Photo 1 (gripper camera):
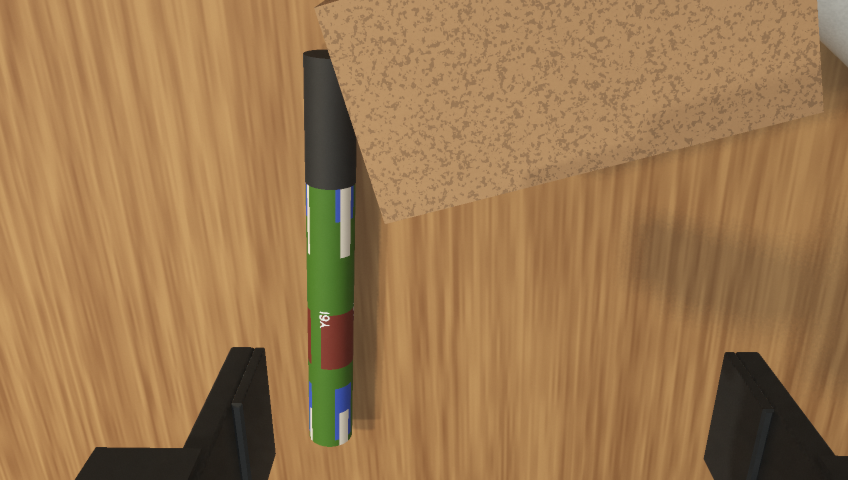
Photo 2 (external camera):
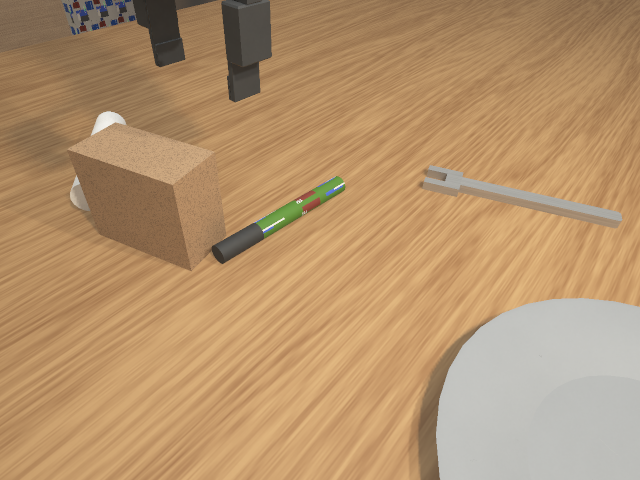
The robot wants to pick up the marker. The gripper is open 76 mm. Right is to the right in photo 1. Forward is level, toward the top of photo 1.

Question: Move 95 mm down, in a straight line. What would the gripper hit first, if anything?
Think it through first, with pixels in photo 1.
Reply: Path of the gripper's tip: (491, 404) to (468, 205)
Height above the table: 124 mm to 29 mm
Nothing is in the way.
Answer: Nothing
